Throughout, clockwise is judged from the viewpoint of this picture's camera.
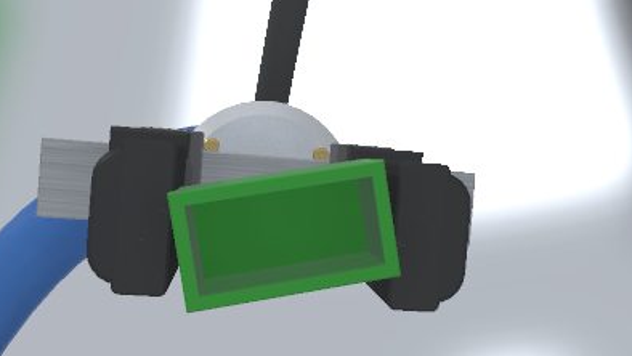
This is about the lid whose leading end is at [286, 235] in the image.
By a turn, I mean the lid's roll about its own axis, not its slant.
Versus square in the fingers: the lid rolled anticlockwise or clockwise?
anticlockwise
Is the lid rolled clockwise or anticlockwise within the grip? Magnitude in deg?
anticlockwise, 13°
